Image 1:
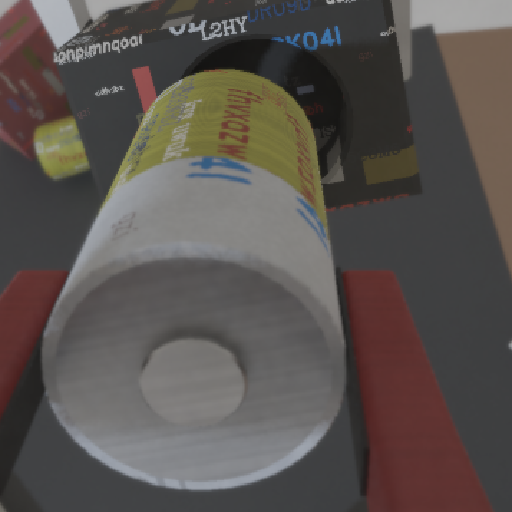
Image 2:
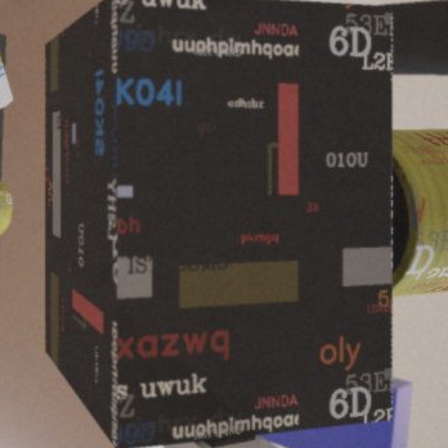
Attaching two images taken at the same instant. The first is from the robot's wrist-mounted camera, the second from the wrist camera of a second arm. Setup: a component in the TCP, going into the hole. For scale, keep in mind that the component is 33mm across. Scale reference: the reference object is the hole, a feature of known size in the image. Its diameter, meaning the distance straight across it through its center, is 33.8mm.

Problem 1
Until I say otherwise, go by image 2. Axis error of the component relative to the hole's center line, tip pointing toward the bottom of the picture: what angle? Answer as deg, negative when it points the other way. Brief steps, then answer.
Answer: Tip at (345, 214)
20 mm back along its center line: (427, 209)
If it were straight, that would be at (430, 212)
The difference has a component of 2.5 px toward the top of the picture
At about 4.91 px/mm, that's 2.5 / 4.91 = 0.5 mm
Its tail end leans asin(0.5 / 20) = 1° that way, so its tip points toward the bottom of the picture
Answer: 1

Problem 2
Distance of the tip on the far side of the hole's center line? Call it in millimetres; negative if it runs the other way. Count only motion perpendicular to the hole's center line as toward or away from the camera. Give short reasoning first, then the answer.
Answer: Image 2: tip at (345, 214), hole at (308, 182)
Image 1: tip at (226, 155), hole at (260, 125)
Let g be the gap along the axis, d the offset away from image 2's camera, and s the offset downward in image 2
s ≈ 6.2 mm
In image 2 it looks 6.3 mm out along the axis: 0.8 g - 0.6 d + 0.02 s = 6.3
In image 1 it looks 6.2 mm out along the axis: 0.33 g + 0.91 d + 0.24 s = 6.2
Solving: g = 9.1 mm, d = 1.9 mm
Answer: 1.9

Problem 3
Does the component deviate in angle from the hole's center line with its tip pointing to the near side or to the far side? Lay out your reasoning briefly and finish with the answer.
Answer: Tip at (345, 214)
20 mm back along its center line: (427, 209)
If it were straight, that would be at (430, 212)
The difference has a component of 2.5 px to the far side
At about 4.15 px/mm, that's 2.5 / 4.15 = 0.6 mm
Its tail end leans asin(0.6 / 20) = 2° that way, so its tip points to the near side
Answer: near side
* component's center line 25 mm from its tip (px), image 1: (217, 219)
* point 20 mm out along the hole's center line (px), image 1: (255, 164)
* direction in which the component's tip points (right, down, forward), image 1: [0.00, -0.38, 0.93]
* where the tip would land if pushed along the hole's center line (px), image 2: (304, 215)
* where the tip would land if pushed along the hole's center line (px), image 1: (230, 138)

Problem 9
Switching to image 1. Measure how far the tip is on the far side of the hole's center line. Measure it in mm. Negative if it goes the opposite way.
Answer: 3.7

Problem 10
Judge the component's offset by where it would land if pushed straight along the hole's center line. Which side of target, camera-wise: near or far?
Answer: Far.

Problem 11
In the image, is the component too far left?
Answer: Yes

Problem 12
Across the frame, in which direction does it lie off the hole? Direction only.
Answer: left
